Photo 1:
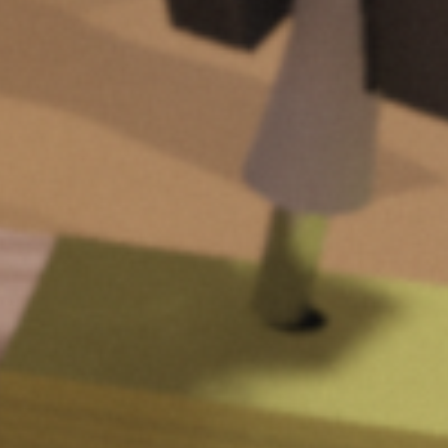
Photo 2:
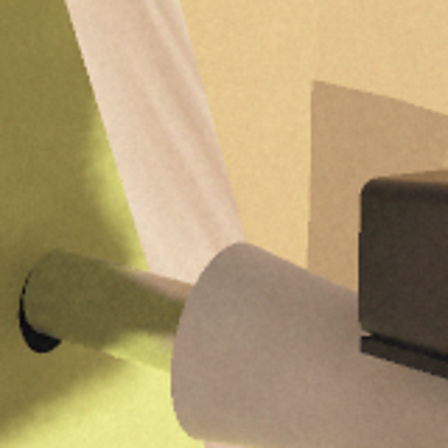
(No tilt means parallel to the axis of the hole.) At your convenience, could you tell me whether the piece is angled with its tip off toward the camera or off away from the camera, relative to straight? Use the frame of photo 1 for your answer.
Away

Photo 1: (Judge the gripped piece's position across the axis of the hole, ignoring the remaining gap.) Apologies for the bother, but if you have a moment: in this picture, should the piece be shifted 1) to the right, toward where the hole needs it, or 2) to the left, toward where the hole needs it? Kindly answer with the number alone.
1

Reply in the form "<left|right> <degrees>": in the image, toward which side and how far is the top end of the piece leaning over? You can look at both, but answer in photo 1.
right 5
